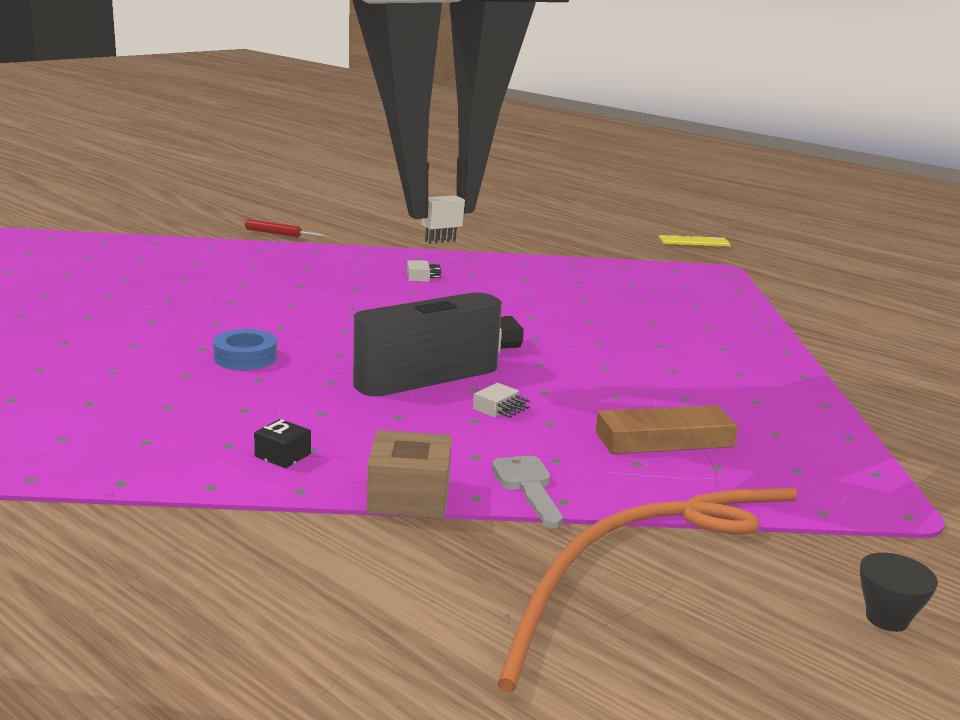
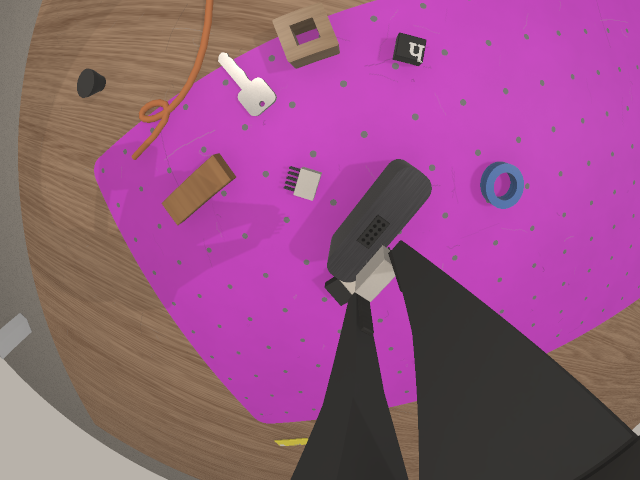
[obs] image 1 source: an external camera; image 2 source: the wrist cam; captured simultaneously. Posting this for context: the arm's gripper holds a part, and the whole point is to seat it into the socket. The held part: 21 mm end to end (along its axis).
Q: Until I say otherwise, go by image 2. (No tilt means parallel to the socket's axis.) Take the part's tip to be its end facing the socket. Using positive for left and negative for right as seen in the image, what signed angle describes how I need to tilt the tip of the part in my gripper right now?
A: 3°
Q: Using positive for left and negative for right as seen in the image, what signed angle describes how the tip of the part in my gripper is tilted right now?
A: -3°
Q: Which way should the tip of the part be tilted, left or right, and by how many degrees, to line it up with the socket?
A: Left, 3 degrees
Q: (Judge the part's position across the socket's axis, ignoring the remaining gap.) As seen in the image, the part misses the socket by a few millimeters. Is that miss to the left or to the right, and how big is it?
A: To the left, 0.9 mm
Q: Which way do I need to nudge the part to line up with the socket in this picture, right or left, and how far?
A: Right, 0.9 mm
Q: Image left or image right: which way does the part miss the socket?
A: Image left
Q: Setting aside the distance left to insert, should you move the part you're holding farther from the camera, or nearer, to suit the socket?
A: Farther
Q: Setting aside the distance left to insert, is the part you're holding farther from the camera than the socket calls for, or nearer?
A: Nearer
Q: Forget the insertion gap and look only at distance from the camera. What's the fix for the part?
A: Move it away from the camera.
